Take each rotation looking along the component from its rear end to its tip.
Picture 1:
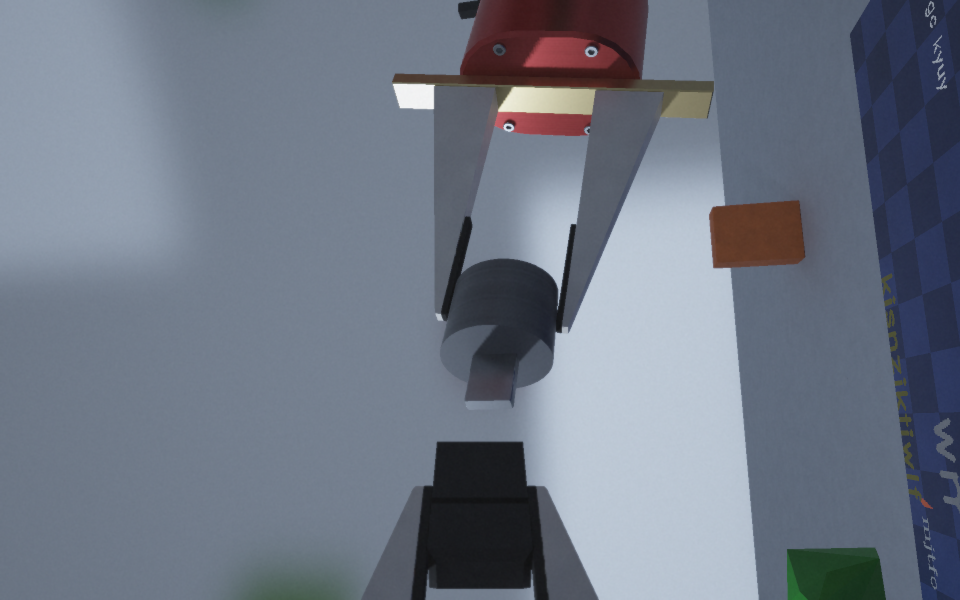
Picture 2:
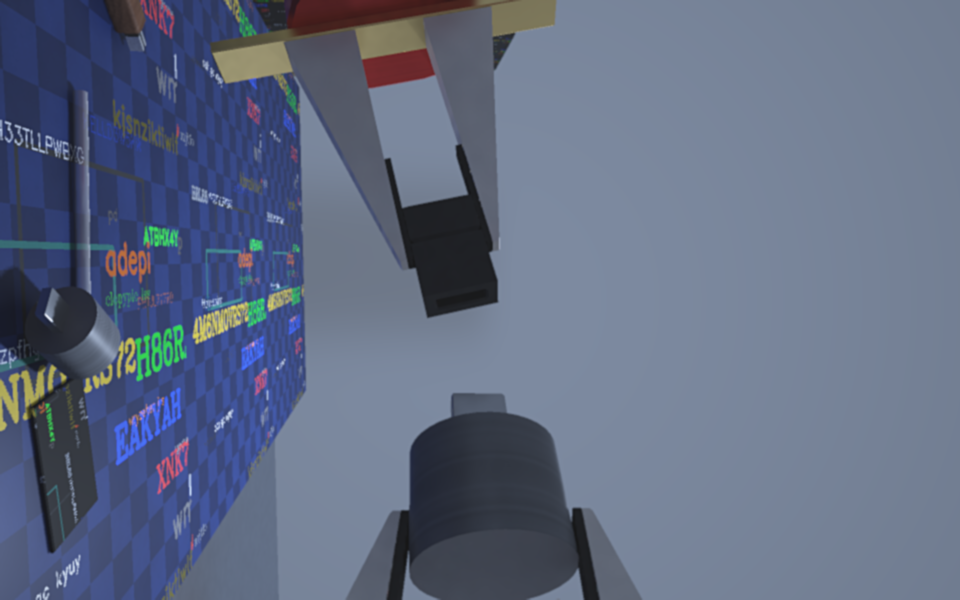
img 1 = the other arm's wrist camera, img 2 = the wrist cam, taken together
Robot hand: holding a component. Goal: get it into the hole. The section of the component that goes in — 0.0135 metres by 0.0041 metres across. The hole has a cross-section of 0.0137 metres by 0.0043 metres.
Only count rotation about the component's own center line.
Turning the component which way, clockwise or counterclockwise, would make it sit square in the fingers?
counterclockwise
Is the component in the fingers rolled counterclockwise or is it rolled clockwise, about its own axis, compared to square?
clockwise
